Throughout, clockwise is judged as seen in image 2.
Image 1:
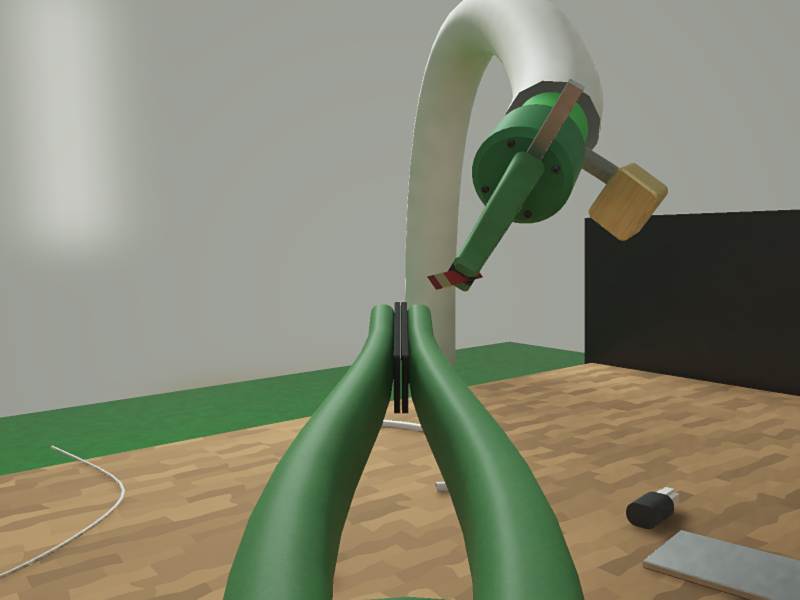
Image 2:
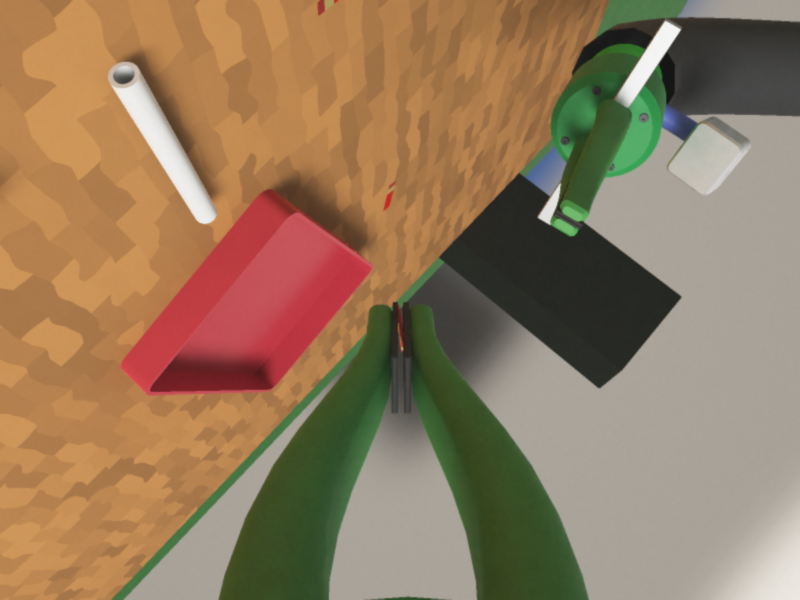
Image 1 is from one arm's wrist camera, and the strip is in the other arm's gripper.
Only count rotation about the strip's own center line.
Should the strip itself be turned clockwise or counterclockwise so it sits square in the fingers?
Clockwise
